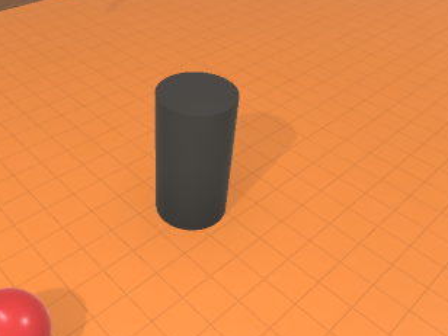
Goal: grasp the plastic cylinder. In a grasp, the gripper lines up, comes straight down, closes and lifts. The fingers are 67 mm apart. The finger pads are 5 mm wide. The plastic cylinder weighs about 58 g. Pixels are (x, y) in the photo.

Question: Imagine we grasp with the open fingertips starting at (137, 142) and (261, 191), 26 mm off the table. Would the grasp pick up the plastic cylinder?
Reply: Yes.
